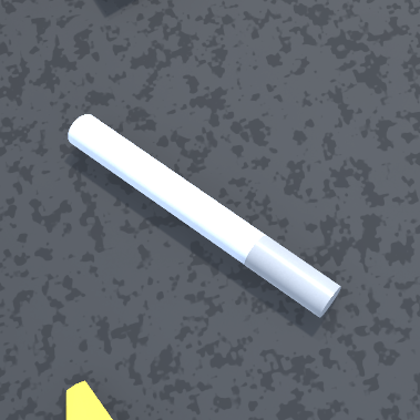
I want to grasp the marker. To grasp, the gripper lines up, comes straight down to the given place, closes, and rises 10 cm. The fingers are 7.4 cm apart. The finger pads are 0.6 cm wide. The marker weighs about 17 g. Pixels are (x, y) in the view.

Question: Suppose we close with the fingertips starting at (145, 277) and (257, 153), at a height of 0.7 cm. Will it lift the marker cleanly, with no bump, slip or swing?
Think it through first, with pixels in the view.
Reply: Way in: clear.
The fingers overlap it by 0.9 cm from their tips.
Width at the pads: 1.6 cm
Once gripped, the pads press on it head-on.
Weight: about 17 g
Center of mass: (202, 213), 0.0 cm horizontally from the middle of where it's gripped
The pads can hold that.
Answer: Yes.
